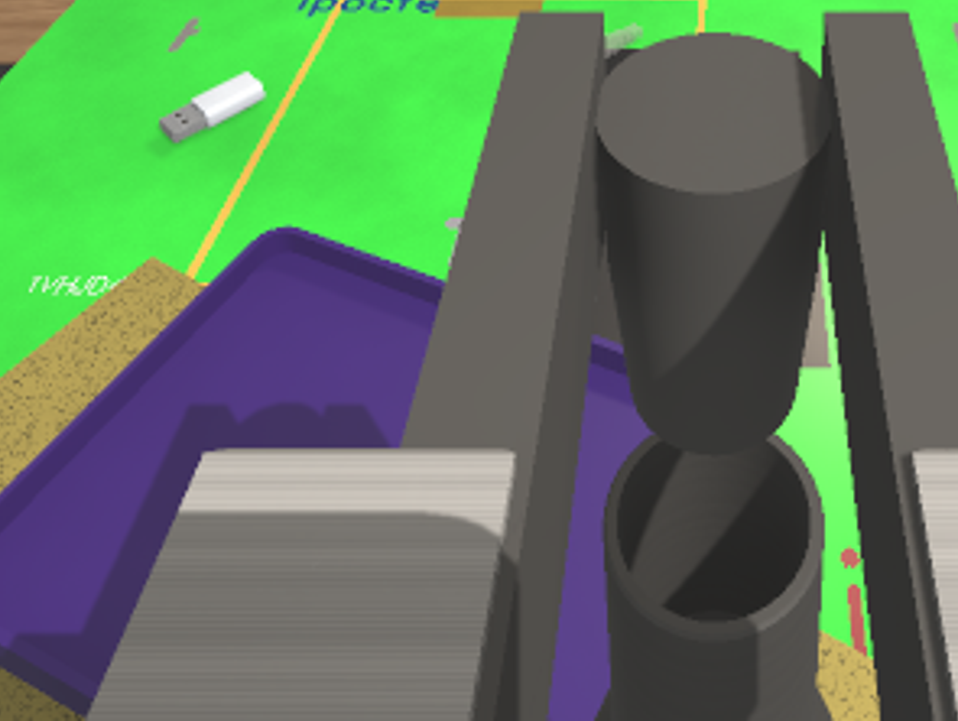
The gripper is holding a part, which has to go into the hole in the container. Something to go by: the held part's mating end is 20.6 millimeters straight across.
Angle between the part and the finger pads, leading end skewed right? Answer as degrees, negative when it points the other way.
0
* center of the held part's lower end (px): (713,374)
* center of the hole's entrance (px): (713,515)
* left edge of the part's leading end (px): (629,374)
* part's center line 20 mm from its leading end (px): (713,223)
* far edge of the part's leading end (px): (713,303)
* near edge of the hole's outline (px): (713,622)
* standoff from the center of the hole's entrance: 21.3 mm
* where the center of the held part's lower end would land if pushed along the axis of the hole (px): (713,515)
